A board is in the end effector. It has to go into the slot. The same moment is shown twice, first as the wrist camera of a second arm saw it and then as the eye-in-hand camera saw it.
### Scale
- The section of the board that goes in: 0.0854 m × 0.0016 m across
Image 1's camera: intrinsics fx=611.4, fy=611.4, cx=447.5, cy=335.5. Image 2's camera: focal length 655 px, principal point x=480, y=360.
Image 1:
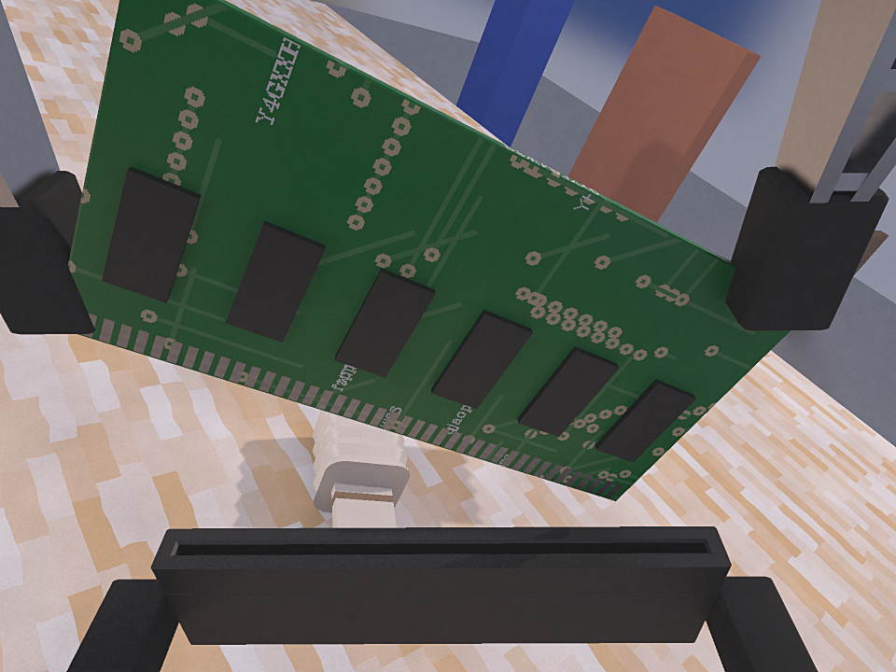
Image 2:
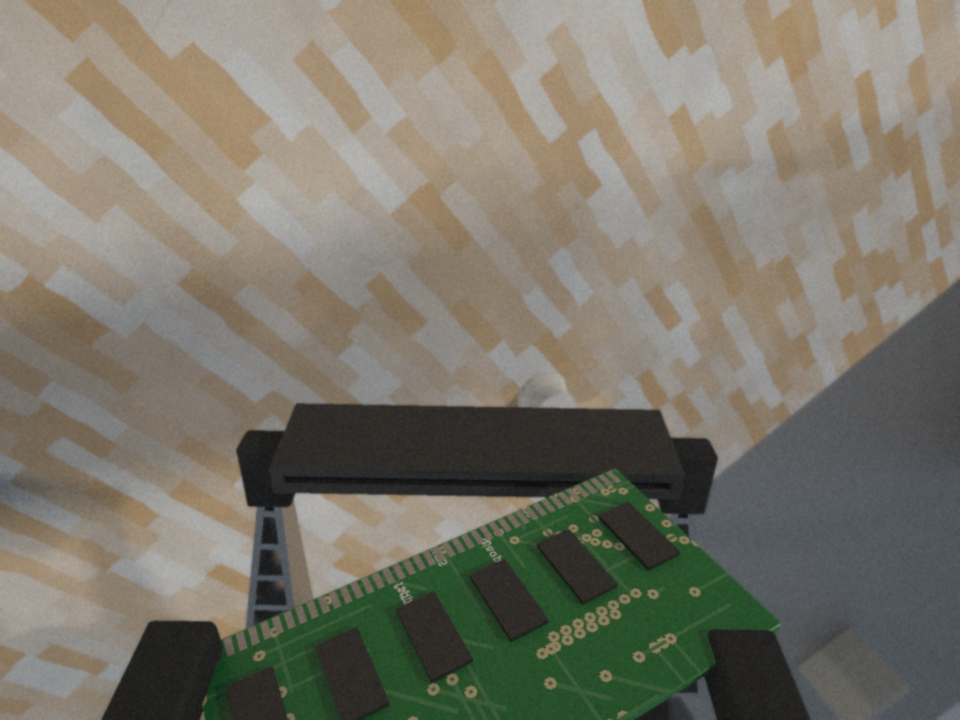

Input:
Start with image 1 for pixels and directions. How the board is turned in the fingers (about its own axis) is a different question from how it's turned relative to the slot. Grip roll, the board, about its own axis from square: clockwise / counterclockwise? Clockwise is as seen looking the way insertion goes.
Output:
counterclockwise
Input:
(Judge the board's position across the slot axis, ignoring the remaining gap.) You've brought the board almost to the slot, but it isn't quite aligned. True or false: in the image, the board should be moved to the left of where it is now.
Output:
False
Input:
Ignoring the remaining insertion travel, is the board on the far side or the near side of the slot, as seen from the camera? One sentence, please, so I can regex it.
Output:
It is on the far side.
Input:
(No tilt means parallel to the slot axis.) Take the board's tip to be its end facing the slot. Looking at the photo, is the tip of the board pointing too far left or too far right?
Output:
It's pointing too far left.
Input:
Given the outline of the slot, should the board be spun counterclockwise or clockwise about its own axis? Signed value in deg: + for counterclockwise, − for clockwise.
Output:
-4
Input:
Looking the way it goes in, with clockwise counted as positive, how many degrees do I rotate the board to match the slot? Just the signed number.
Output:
+4
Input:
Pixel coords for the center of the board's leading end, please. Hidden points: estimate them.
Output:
x=380, y=425
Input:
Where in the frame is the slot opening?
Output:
x=441, y=547
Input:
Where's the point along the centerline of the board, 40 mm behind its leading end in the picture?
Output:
x=526, y=192
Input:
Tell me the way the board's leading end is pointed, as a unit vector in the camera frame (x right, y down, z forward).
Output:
[-0.47, 0.73, 0.51]
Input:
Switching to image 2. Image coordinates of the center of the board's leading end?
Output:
x=431, y=550
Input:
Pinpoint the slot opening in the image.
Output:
x=477, y=484
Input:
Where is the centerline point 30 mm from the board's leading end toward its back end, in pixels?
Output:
x=511, y=682
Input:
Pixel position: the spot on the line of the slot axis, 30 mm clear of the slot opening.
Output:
x=475, y=598
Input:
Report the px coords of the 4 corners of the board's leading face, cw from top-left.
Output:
x=205, y=645, x=606, y=470, x=606, y=476, x=208, y=651
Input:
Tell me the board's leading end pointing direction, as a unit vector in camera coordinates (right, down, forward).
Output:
[-0.47, -0.46, 0.76]
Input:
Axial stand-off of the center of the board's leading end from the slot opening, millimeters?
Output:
23.0 mm
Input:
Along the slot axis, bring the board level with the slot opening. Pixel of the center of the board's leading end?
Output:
x=438, y=467
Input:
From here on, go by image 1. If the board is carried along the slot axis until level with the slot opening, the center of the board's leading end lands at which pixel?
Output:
x=390, y=523
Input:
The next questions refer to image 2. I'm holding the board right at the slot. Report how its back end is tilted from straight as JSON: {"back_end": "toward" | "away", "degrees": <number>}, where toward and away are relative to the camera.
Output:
{"back_end": "toward", "degrees": 3}
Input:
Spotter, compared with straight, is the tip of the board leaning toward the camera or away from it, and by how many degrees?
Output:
Away from the camera, 3°
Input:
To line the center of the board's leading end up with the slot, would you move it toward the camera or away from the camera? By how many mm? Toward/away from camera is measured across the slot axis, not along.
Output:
away, 4.3 mm
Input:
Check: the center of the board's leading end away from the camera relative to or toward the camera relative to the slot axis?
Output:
toward
